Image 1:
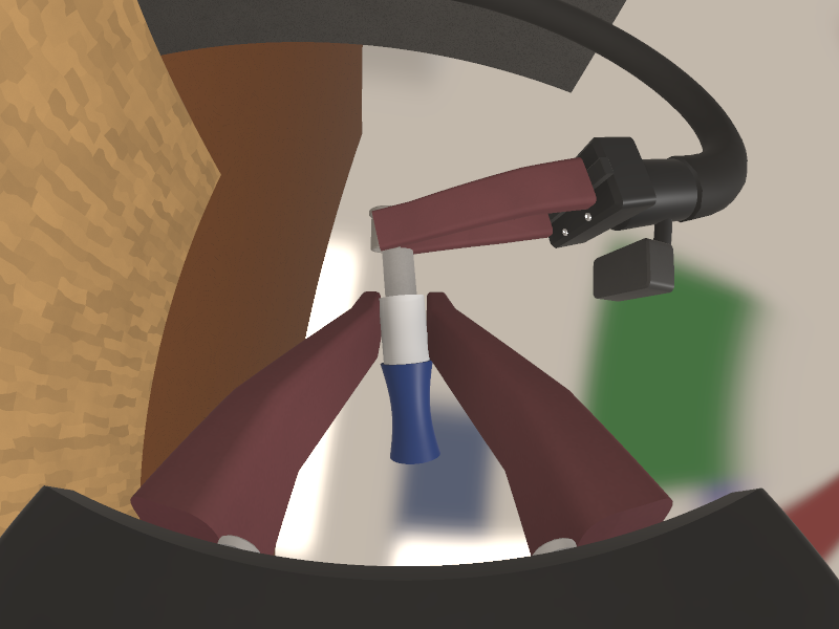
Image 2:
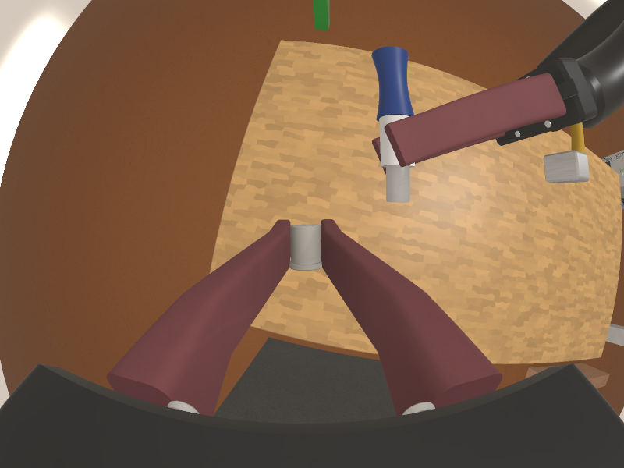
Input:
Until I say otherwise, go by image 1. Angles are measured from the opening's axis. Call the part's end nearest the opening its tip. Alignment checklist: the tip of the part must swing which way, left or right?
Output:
right

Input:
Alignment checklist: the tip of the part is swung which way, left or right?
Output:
left

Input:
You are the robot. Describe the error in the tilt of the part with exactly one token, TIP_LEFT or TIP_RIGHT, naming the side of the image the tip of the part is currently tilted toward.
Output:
TIP_LEFT

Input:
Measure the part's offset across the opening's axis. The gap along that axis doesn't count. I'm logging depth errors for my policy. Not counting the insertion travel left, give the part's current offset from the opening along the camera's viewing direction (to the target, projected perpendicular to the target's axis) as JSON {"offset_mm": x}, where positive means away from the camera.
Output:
{"offset_mm": -51.6}

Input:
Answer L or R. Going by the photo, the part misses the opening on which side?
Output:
R
